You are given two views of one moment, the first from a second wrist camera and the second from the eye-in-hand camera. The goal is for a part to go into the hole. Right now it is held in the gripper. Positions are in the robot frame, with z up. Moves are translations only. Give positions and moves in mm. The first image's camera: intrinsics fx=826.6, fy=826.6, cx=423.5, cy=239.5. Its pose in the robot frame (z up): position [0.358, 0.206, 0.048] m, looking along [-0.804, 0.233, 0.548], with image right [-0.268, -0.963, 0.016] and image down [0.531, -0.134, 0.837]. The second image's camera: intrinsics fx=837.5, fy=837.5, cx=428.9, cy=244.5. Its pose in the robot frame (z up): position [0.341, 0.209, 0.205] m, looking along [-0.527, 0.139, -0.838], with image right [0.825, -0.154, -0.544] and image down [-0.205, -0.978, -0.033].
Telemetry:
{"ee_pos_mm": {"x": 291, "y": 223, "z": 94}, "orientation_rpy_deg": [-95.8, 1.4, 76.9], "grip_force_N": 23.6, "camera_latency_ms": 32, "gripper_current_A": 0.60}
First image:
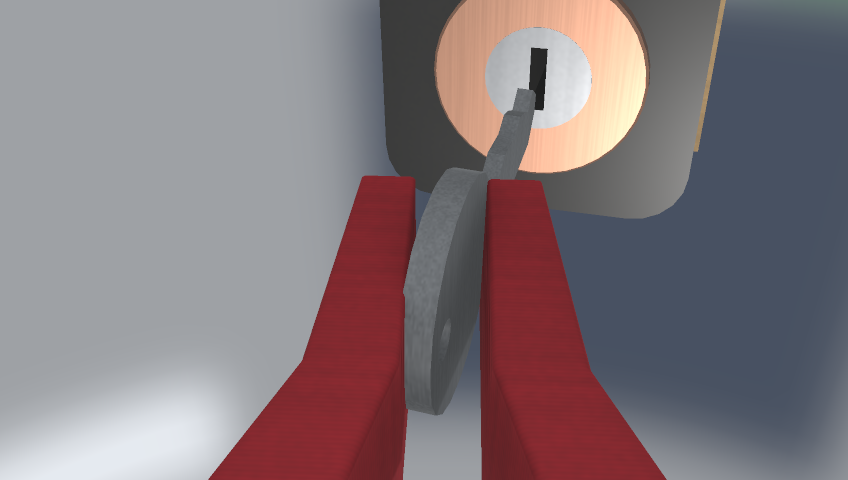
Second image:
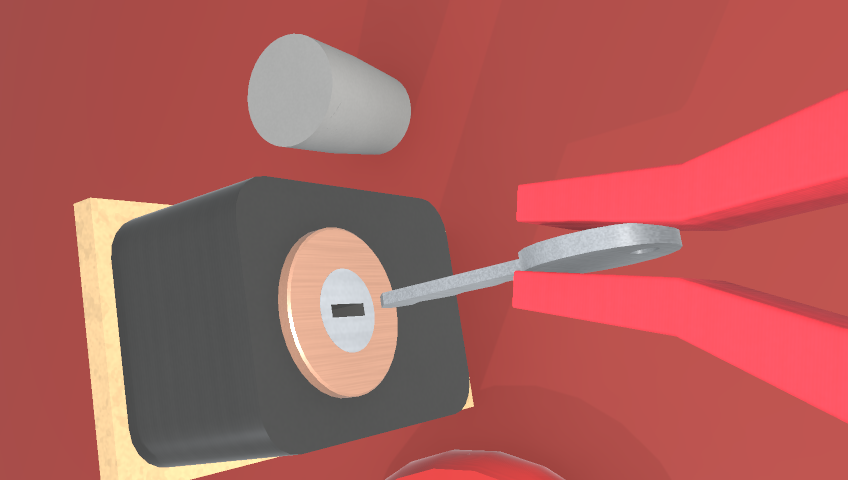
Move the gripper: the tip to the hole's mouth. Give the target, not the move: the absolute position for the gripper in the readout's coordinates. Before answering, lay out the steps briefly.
Now at {"x": 291, "y": 223, "z": 94}
Move by {"x": -8, "y": 0, "z": 0}
x: 291 - 8 = 283
y: 223 + 0 = 223
z: 94 + 0 = 94
So: {"x": 283, "y": 223, "z": 94}
